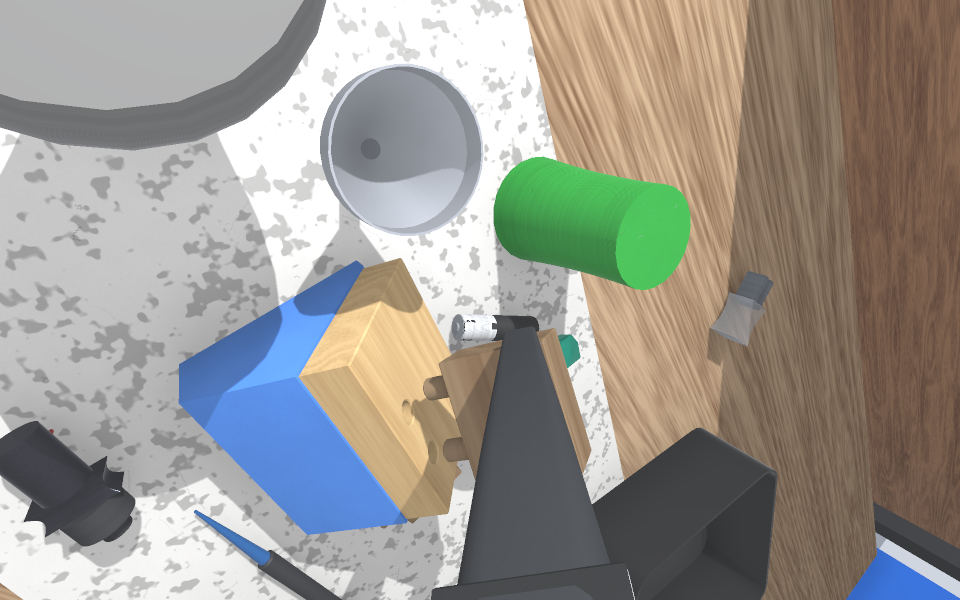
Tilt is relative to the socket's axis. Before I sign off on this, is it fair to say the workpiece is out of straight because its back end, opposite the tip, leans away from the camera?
No
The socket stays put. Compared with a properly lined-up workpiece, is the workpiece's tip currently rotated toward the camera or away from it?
The tip is rotated 8° away from the camera.
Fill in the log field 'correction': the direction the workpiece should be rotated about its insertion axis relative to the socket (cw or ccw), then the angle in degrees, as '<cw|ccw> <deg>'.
ccw 27
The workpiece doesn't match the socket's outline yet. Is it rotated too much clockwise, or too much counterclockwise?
It's rotated too much clockwise.
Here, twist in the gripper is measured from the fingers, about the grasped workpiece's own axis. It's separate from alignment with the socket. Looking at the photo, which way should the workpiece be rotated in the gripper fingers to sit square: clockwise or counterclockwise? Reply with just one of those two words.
counterclockwise
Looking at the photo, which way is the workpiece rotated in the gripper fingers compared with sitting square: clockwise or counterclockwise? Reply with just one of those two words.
clockwise
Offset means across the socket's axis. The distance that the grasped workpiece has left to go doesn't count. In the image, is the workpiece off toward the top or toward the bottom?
Top
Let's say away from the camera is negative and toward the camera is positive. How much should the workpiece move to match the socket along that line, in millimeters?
-9 mm
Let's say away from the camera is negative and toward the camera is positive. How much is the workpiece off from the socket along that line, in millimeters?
+9 mm
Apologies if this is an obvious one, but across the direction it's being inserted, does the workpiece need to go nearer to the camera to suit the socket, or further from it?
further
